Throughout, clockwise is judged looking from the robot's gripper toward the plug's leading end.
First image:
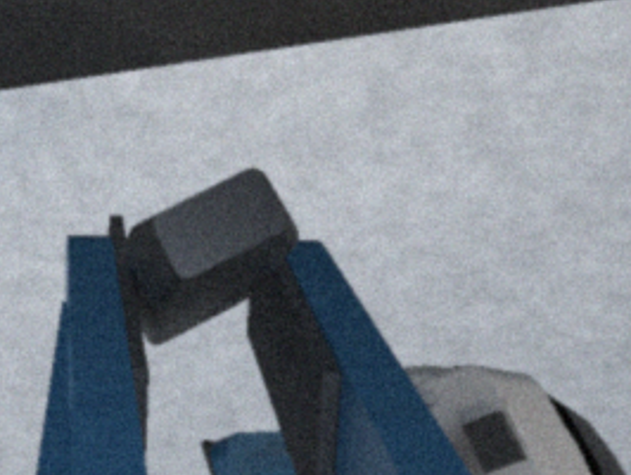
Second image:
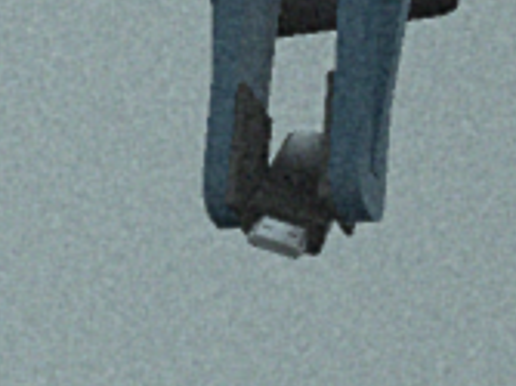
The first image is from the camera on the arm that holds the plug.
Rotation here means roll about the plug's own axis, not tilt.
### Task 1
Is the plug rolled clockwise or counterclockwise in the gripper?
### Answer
Counterclockwise
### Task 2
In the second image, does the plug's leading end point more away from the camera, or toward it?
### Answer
Toward
